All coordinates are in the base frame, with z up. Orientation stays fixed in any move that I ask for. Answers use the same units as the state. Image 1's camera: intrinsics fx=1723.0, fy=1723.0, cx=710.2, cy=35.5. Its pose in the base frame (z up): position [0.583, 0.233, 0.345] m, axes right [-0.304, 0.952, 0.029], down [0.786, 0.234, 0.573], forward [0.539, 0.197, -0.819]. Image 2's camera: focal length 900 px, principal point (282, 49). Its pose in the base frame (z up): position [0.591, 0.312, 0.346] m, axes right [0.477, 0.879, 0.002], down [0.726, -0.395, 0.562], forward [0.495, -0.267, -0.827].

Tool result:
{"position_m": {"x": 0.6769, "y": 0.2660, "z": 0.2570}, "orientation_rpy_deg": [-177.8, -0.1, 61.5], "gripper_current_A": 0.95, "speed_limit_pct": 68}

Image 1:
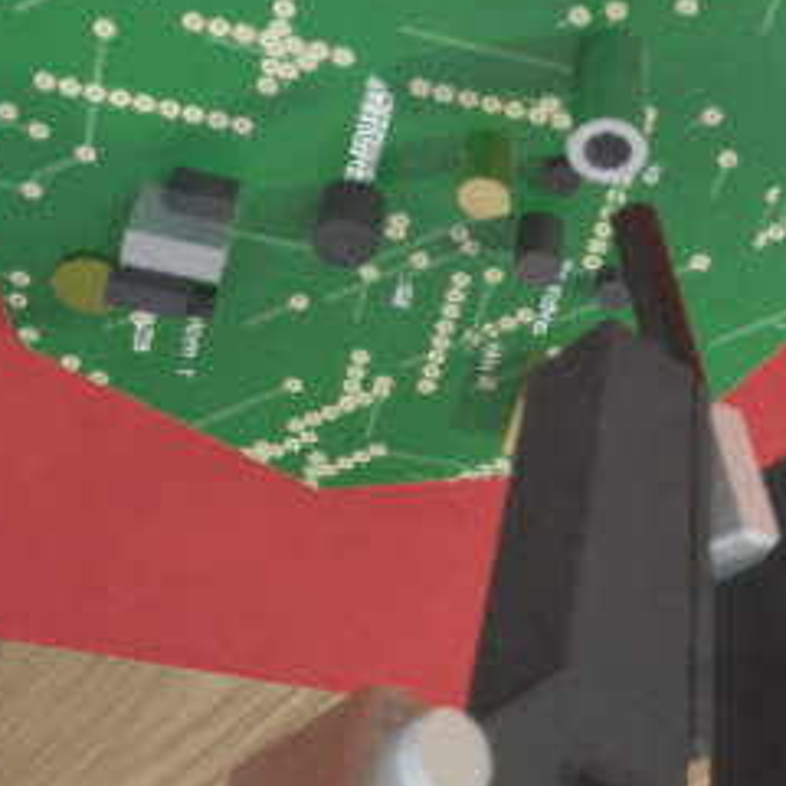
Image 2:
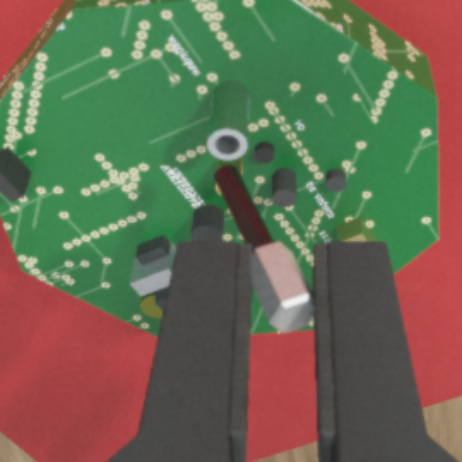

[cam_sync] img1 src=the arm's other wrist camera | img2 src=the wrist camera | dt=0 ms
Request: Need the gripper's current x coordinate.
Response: 0.6769
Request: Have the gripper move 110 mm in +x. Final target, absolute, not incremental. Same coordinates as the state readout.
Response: {"x": 0.7869, "y": 0.2660, "z": 0.2570}
